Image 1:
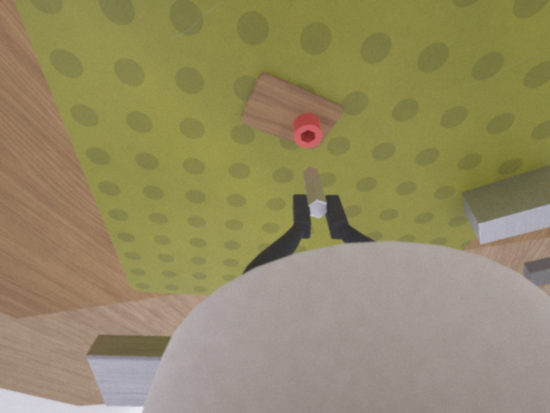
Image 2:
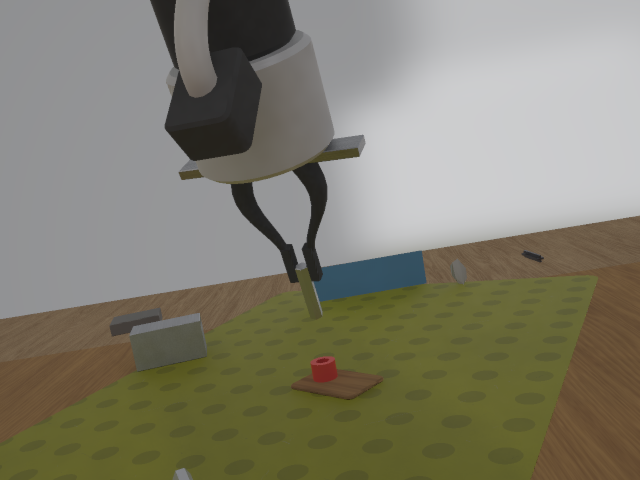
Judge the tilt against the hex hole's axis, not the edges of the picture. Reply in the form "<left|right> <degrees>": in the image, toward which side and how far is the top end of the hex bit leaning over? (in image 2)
left 6
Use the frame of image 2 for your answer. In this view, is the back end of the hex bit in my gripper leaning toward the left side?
Yes
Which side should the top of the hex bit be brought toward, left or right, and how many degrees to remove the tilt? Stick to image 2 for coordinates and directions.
Right, 6°
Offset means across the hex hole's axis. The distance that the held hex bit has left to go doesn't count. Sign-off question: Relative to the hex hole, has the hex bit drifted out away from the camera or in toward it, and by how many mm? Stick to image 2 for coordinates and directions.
Out away from the camera, 1 mm
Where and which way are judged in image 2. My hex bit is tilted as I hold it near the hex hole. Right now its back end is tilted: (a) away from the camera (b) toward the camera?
b
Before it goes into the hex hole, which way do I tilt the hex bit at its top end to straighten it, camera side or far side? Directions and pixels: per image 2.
Far side
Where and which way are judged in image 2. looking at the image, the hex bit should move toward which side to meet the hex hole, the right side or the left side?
the left side
